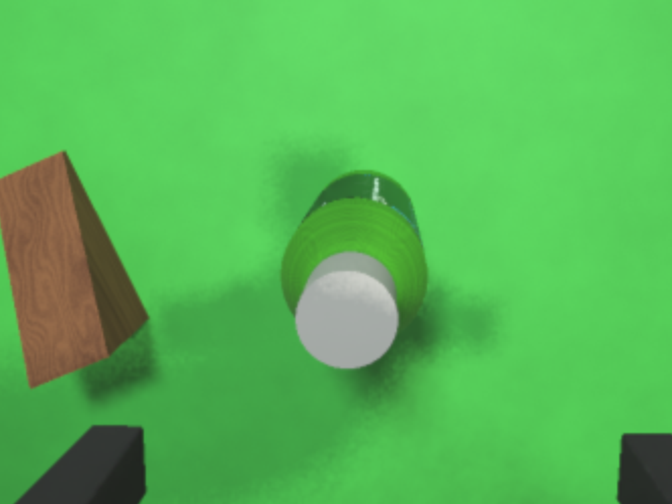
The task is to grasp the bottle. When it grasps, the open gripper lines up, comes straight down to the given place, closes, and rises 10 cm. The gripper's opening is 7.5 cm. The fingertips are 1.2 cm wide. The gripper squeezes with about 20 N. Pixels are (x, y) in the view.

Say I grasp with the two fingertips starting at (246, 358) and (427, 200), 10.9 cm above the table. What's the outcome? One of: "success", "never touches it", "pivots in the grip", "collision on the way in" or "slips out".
success
